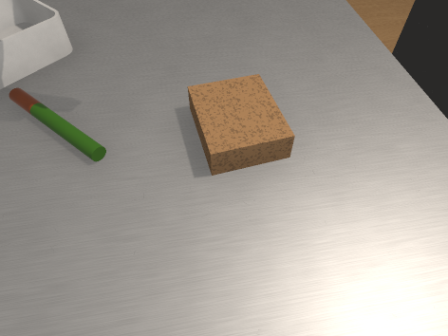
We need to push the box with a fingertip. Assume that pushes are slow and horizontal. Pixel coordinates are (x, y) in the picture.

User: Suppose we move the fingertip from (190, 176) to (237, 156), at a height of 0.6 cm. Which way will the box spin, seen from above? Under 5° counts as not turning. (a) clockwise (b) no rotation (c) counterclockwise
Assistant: c
